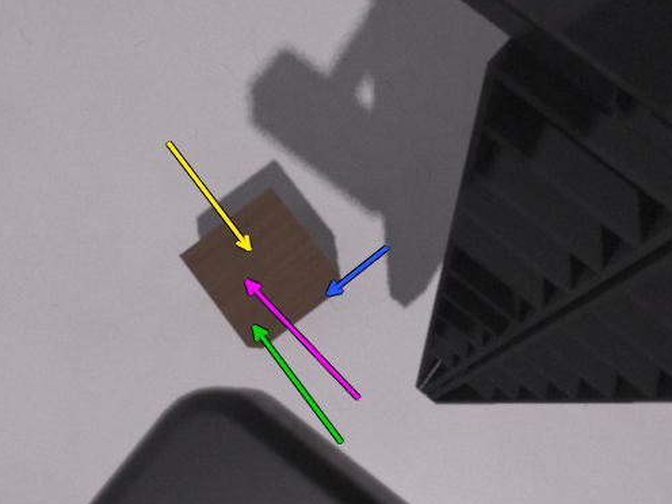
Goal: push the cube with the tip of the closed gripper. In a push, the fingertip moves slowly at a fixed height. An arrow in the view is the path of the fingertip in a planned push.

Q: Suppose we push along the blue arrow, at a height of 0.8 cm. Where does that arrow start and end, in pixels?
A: From (386, 247) to (329, 293)

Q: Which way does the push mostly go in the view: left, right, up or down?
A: left

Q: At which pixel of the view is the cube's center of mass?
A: (266, 273)

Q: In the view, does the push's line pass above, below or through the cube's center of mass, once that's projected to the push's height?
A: Below it

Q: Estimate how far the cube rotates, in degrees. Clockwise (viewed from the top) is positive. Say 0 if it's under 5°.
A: 17
